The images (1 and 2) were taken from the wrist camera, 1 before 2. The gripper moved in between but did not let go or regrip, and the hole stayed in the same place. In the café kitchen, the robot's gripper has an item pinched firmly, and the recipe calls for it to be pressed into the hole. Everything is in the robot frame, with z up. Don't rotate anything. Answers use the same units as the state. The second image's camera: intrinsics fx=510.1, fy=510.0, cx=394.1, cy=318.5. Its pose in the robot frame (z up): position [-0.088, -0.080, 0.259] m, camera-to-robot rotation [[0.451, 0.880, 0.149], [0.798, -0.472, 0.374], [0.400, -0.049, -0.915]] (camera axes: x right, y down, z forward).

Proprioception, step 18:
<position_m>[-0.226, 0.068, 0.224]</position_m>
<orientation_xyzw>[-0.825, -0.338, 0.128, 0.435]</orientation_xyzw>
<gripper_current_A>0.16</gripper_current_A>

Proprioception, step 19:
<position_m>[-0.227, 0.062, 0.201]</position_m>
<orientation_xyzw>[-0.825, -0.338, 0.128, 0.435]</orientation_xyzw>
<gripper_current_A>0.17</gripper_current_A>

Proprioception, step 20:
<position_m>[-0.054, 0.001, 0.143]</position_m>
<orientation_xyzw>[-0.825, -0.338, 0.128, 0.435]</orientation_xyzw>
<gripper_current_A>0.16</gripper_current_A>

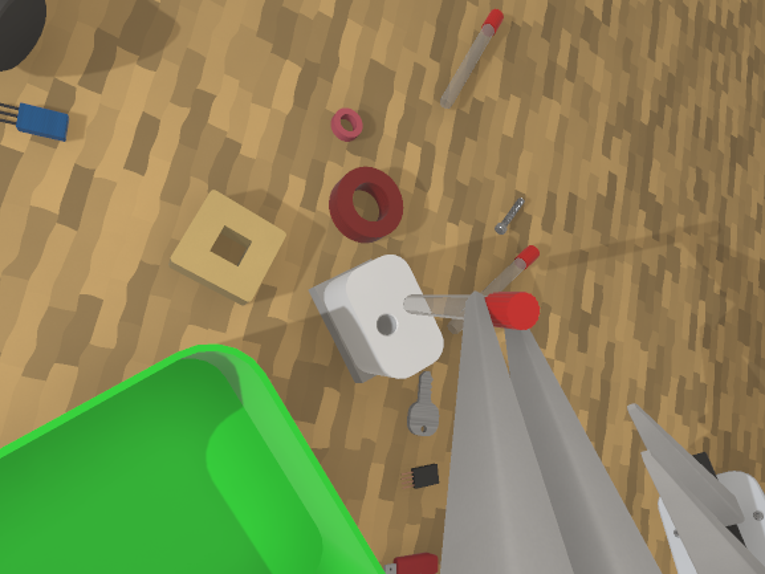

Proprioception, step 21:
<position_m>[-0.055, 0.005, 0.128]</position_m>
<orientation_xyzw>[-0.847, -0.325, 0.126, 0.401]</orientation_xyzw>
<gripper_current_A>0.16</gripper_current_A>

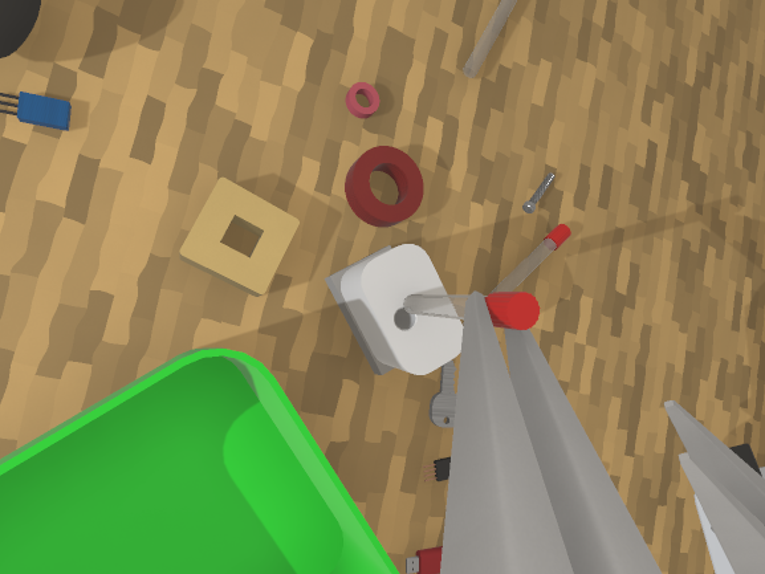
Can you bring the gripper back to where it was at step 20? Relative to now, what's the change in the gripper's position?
[0.001, -0.004, 0.015]

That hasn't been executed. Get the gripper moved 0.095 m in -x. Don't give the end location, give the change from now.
[-0.095, 0.000, 0.000]
